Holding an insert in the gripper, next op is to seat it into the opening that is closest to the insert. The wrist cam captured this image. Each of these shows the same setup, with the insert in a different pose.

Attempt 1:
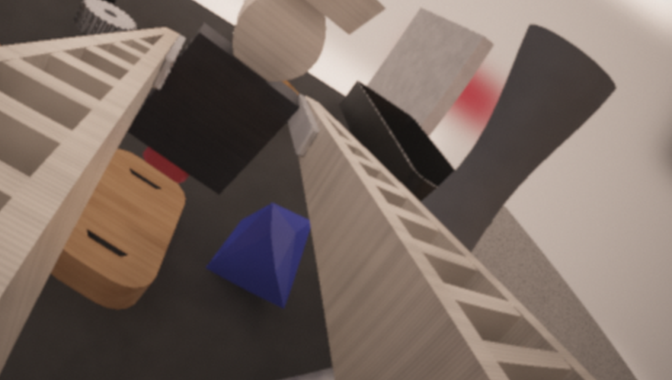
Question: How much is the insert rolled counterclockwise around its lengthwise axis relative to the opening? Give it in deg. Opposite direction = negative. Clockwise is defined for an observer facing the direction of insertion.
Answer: 5.3
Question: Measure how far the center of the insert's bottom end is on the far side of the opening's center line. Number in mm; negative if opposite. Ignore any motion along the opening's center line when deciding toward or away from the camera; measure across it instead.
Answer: 5.3

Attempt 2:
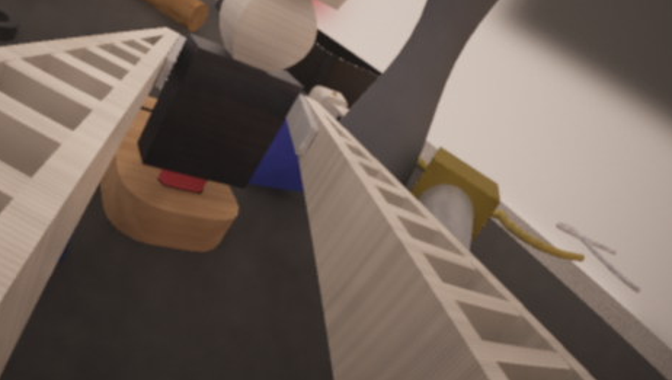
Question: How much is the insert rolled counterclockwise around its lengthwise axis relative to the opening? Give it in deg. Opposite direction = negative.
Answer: 0.0
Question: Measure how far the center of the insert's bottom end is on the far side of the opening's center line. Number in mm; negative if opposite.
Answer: 0.1

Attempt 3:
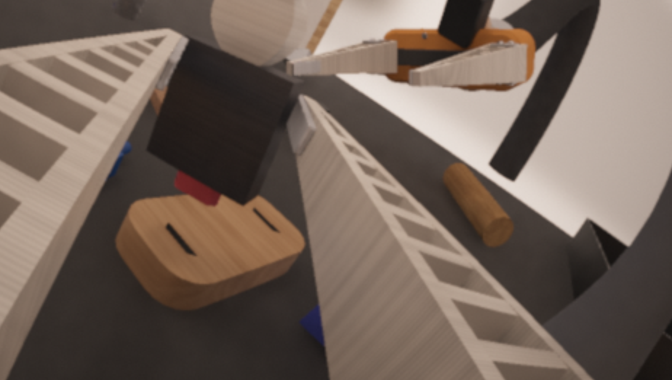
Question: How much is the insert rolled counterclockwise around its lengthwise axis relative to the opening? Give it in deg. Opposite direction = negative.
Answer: 17.0
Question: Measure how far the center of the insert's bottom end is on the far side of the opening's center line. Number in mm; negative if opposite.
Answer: -4.5

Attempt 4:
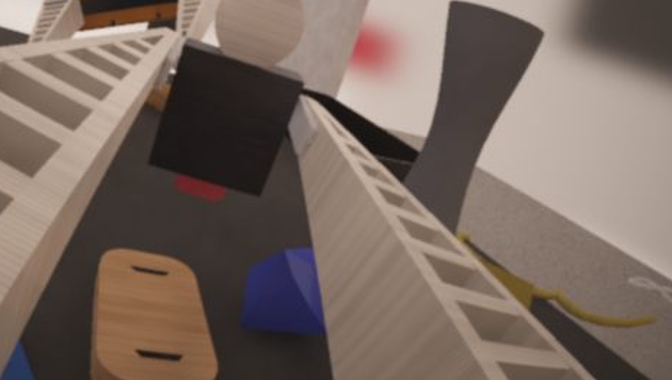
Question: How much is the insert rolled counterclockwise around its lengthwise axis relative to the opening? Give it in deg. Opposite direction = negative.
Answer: -10.6
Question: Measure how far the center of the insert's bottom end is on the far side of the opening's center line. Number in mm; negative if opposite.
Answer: 14.7

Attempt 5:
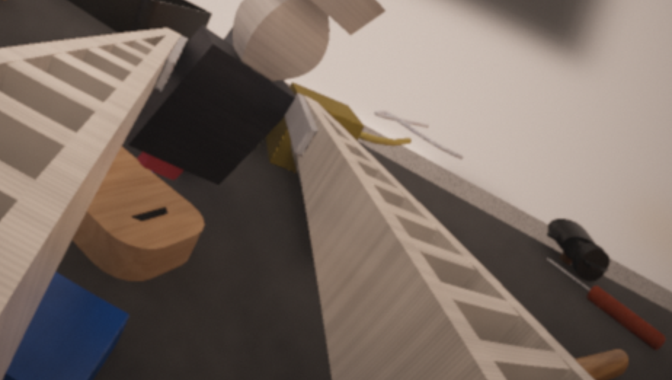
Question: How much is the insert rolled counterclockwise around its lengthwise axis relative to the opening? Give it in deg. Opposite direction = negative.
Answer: -29.5
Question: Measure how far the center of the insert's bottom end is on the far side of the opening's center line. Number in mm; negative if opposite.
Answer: 1.0

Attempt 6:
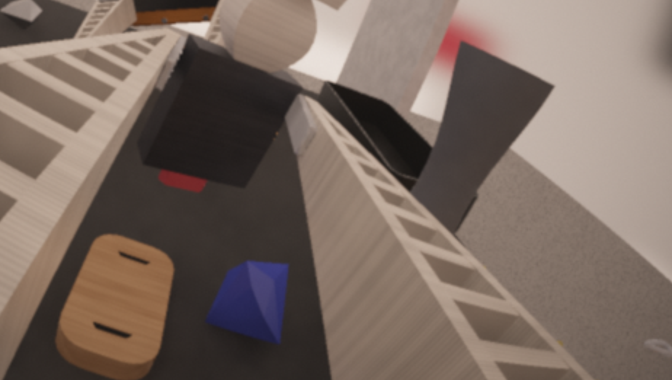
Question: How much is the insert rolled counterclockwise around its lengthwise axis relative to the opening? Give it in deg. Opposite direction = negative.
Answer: 21.5
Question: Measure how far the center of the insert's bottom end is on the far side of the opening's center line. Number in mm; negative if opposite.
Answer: 0.4

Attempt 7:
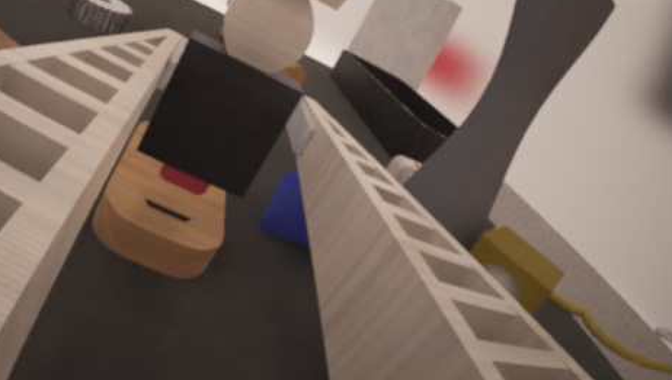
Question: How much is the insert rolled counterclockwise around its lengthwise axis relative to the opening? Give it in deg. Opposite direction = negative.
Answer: 0.0
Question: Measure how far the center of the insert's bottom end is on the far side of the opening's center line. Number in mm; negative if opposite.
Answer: 0.0

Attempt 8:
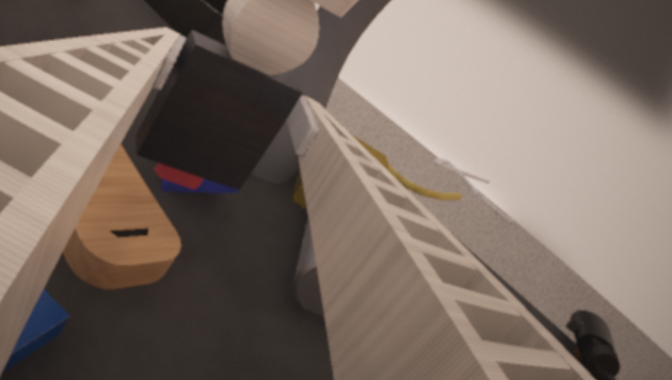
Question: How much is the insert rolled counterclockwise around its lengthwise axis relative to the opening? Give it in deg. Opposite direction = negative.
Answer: -26.9
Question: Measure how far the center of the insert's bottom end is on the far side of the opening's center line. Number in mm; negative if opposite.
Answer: -2.1
